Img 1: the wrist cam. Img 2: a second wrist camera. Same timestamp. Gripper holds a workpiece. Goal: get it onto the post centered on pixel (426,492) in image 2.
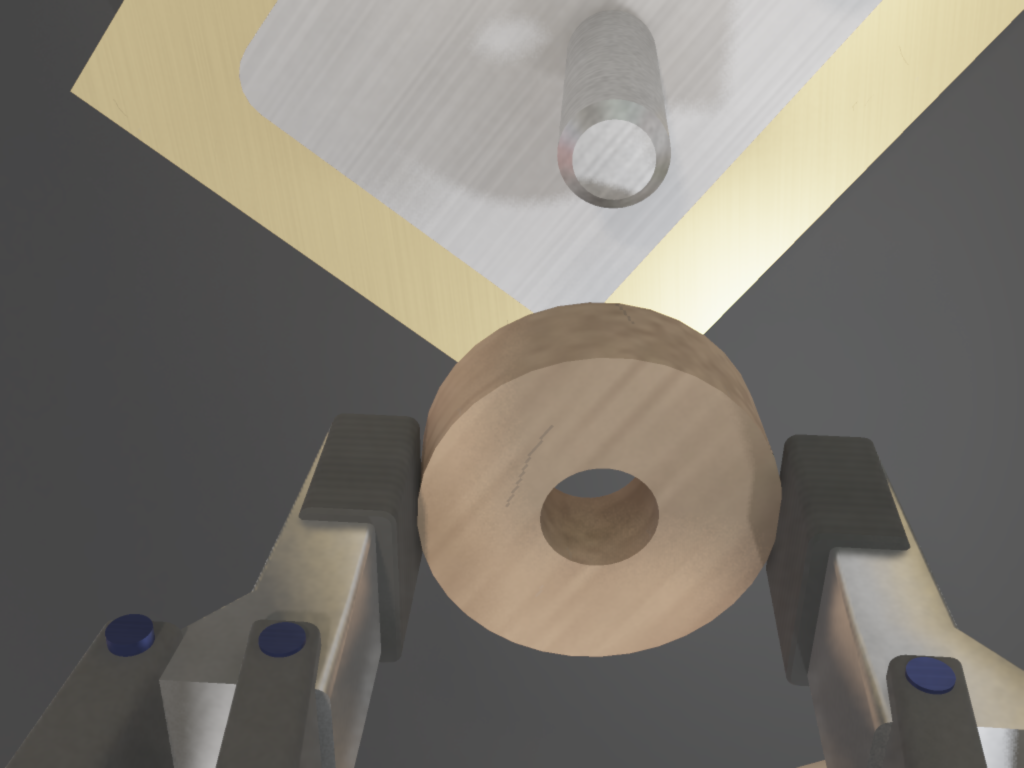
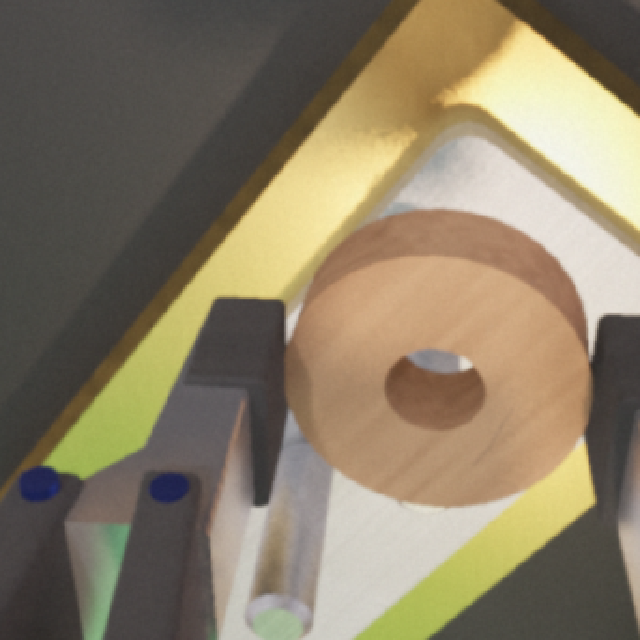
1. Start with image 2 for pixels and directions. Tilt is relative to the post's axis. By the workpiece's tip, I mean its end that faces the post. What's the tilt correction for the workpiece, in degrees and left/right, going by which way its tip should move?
5° left

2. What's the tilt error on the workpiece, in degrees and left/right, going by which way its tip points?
5° right

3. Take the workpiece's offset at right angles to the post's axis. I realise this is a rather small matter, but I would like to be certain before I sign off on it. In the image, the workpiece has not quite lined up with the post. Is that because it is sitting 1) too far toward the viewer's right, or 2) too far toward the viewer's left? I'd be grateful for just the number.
1

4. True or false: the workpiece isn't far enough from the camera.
True

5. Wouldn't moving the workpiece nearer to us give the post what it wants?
No

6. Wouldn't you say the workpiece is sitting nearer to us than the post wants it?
Yes
